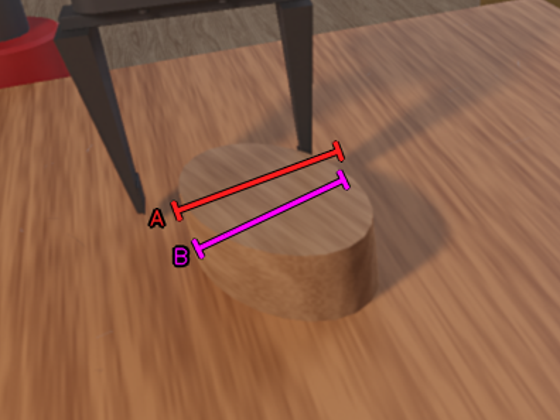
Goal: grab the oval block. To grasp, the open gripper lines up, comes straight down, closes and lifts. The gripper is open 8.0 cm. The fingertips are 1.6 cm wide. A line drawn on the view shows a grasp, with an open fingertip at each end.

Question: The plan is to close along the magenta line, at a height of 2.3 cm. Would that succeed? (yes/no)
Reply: yes
